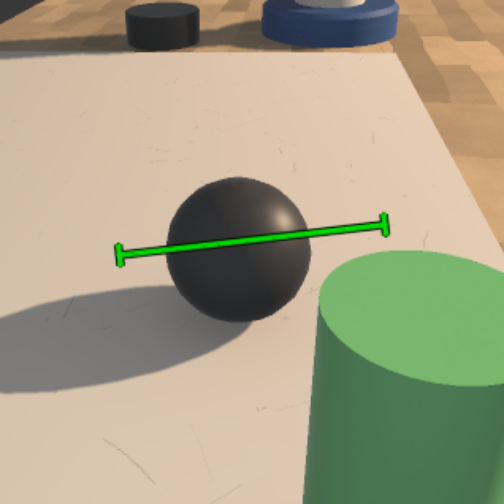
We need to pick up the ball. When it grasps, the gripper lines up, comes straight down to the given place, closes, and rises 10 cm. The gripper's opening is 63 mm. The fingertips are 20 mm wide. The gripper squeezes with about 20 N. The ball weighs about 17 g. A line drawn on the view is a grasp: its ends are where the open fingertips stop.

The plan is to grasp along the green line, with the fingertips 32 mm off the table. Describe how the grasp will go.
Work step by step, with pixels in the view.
Open fingertips: (119, 255) and (384, 224)
Way in: clear.
The fingers overlap it by 4 mm from their tips.
They meet a corner or a slope.
That's too steep for friction to hold.
Answer: It slips out of the fingers as they lift.
